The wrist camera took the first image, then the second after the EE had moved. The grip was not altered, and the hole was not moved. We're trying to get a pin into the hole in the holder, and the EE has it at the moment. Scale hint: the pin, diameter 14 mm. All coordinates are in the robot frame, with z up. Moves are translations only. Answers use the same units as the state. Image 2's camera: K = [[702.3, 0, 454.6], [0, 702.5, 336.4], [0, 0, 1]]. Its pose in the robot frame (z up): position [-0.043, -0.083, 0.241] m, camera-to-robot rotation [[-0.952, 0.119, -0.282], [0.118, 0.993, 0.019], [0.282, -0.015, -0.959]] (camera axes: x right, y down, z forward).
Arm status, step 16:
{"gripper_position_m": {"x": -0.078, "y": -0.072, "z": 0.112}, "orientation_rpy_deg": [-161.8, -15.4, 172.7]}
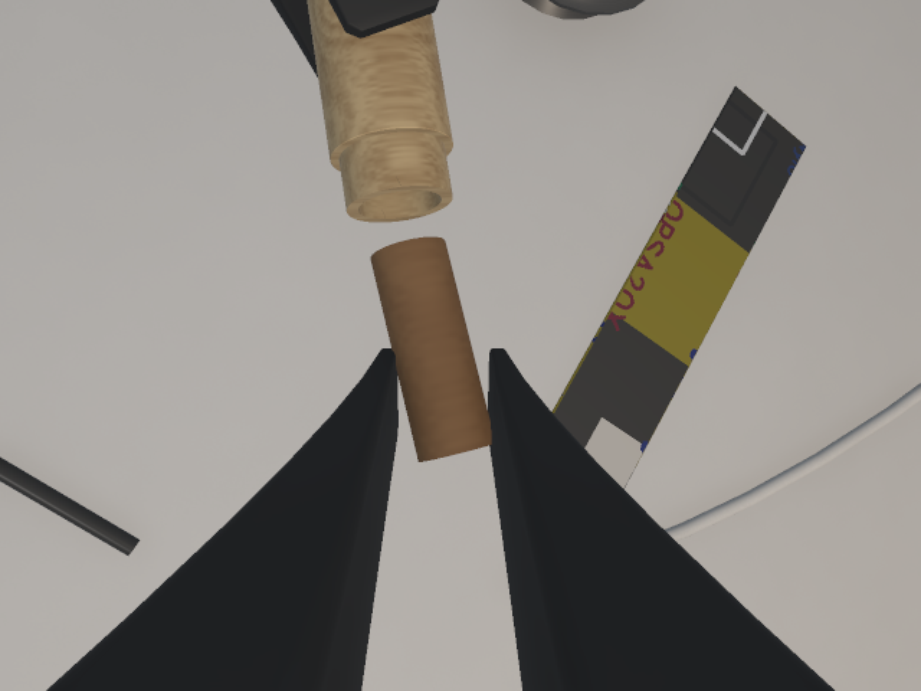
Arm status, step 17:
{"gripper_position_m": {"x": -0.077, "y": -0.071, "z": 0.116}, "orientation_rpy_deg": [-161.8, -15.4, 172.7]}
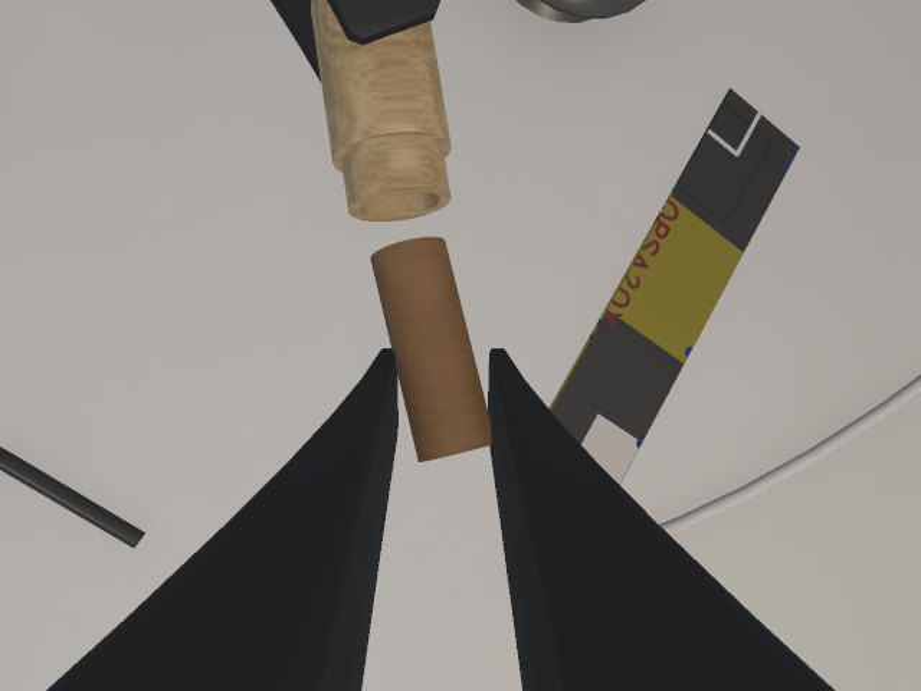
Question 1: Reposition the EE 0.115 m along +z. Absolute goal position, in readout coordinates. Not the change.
{"x": -0.077, "y": -0.071, "z": 0.231}
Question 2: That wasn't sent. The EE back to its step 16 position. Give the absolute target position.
{"x": -0.078, "y": -0.072, "z": 0.112}
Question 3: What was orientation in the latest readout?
[-161.8, -15.4, 172.7]
